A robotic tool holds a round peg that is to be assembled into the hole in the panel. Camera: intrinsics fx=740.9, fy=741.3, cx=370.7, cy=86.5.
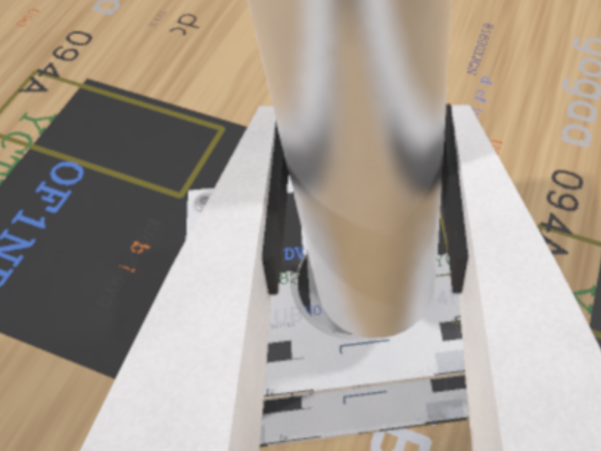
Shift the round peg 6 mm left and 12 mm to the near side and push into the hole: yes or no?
No. That move goes the wrong way. Tilt the round peg's upper end 3° right and 2° to the far side, pivoting on its tip. Shift the round peg 6 mm left and 12 mm to the far side. Then push it straight in.
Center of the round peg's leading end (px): (376, 279)
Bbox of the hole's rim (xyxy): [296, 225, 412, 332]
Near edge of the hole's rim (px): (354, 332)
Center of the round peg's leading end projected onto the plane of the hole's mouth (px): (375, 313)
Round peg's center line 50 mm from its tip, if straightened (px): (378, 172)
